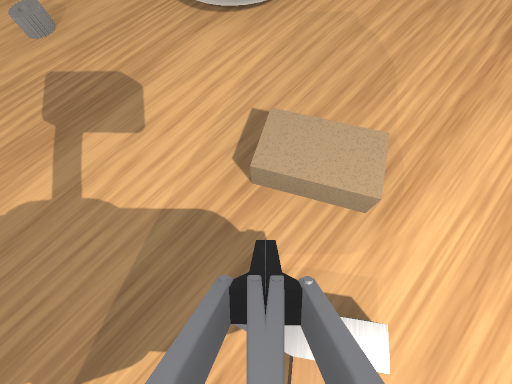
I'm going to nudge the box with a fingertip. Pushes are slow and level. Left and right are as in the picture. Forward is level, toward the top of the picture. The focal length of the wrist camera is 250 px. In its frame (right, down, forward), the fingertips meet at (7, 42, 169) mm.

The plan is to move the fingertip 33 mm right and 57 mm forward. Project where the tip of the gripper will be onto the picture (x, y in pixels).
(307, 178)

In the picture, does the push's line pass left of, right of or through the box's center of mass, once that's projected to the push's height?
Through it

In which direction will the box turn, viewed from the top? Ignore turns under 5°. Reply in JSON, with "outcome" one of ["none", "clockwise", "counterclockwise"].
{"outcome": "none"}

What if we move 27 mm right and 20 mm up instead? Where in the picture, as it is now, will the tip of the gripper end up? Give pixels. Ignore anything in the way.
(310, 248)

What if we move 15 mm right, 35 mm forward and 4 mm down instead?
(284, 207)
